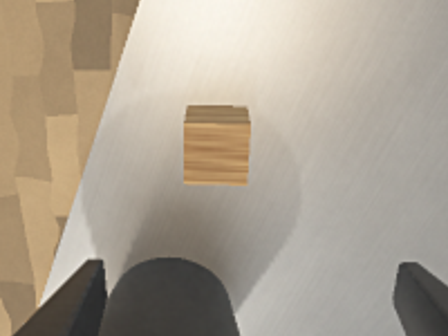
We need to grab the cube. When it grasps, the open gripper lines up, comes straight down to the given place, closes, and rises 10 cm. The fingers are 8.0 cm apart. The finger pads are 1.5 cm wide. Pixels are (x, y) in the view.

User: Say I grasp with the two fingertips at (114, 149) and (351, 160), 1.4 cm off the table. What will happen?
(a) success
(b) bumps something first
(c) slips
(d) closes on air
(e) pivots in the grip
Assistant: a
